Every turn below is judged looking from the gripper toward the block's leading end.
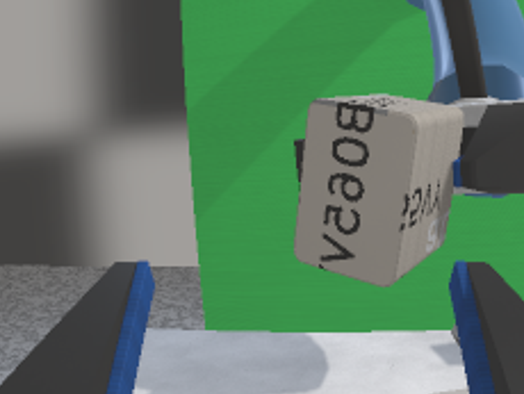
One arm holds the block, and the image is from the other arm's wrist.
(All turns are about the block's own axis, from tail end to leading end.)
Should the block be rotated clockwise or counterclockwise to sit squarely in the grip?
clockwise
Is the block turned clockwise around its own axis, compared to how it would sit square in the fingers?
no
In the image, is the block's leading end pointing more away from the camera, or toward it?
toward
